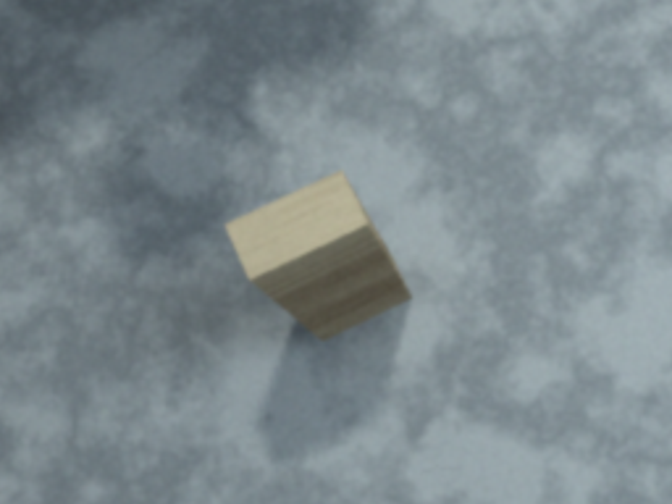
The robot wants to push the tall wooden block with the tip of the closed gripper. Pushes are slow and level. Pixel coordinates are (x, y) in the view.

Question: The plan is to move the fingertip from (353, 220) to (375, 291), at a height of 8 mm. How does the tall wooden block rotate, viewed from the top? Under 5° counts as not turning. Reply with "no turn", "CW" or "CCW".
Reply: CW
